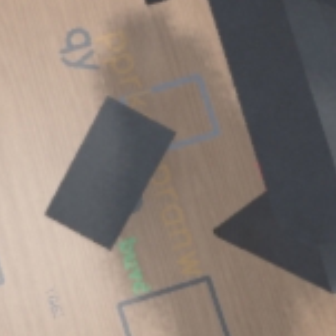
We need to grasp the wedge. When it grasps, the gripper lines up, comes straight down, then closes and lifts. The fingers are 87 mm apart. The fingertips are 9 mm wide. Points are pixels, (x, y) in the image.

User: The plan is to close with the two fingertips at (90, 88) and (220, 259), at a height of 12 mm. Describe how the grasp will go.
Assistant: It's held firmly, and lifts cleanly.
